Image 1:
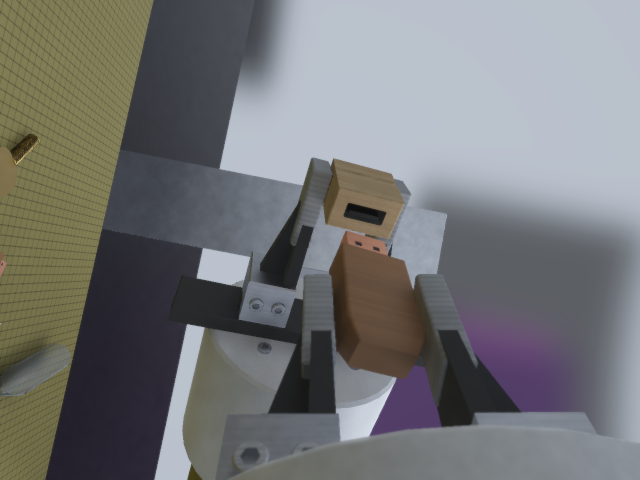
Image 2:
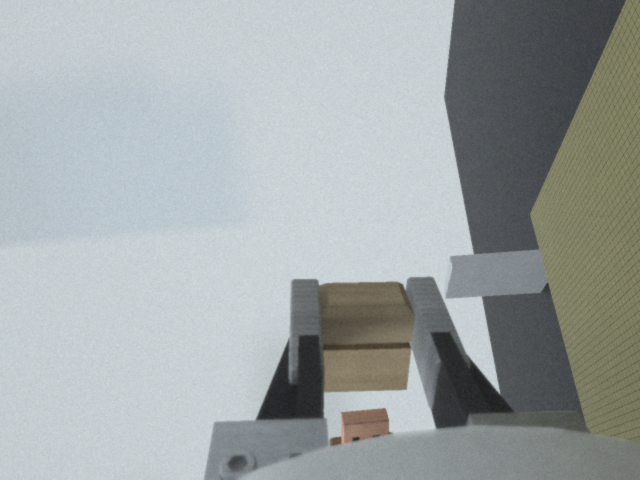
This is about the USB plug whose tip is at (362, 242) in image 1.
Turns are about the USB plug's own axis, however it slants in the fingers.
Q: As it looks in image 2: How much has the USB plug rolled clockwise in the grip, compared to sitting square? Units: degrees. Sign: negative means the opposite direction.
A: -19
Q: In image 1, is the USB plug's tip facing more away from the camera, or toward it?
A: away
